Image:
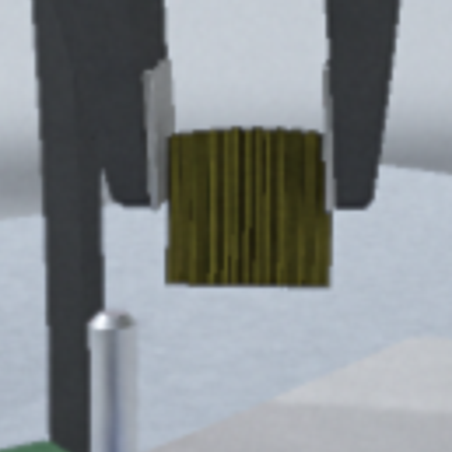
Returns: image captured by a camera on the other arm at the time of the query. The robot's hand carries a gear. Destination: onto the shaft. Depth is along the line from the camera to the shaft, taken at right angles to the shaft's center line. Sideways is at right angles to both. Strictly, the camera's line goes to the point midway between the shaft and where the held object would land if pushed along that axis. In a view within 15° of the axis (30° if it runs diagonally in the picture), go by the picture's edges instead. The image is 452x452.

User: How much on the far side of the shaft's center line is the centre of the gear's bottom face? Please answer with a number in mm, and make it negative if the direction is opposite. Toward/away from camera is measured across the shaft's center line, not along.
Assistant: -3.3
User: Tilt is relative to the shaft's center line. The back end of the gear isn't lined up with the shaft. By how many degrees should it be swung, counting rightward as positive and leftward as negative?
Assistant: -2°
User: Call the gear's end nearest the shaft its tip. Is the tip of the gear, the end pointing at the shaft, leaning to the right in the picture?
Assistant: No
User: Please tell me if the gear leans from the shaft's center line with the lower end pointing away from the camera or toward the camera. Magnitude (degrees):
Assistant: Toward, 14°
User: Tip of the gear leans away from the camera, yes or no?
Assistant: No
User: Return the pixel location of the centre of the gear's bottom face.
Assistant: [248, 287]
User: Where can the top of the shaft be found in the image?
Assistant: [113, 313]
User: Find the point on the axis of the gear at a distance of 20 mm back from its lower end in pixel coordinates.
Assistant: [249, 139]
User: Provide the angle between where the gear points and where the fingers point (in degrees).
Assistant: 19°
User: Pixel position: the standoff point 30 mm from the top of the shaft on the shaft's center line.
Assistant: [106, 98]
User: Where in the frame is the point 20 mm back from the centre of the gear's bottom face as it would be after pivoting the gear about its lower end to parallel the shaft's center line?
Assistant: [246, 139]
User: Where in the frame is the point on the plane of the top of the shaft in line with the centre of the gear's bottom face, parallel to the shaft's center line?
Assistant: [247, 316]
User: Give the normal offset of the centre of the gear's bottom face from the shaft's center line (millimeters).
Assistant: 19.2 mm
